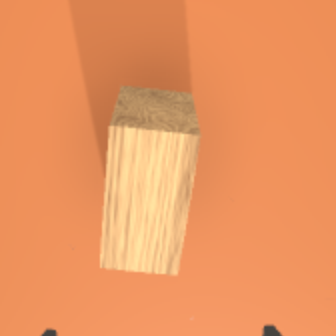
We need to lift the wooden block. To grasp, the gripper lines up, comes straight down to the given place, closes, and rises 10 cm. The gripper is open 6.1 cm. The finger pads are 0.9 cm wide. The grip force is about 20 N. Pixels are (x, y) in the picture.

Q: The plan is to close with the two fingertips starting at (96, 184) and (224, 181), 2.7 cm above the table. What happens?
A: It's held firmly, and lifts cleanly.
